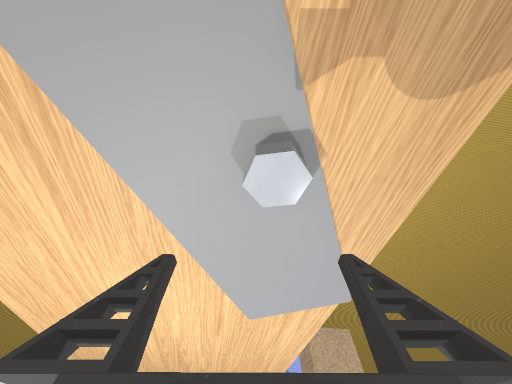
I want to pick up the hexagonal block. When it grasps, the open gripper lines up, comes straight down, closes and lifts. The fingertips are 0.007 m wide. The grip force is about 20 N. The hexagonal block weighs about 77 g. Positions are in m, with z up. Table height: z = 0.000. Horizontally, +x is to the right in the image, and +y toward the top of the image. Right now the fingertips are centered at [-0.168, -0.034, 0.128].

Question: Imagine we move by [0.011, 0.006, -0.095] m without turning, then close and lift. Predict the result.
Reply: The fingers miss it, and close on air.

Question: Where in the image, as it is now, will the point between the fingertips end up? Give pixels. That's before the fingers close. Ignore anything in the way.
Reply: [269, 164]

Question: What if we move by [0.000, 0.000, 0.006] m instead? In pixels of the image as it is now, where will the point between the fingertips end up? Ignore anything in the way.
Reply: [257, 268]

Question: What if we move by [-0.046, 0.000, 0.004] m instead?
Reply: [162, 265]

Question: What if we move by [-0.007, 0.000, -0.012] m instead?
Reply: [245, 239]

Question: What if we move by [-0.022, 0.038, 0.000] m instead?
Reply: [202, 197]

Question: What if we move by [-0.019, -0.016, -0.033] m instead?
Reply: [229, 233]

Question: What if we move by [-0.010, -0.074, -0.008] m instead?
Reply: [242, 312]

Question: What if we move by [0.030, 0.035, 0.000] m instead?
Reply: [331, 203]

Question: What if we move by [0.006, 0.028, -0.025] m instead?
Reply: [269, 184]
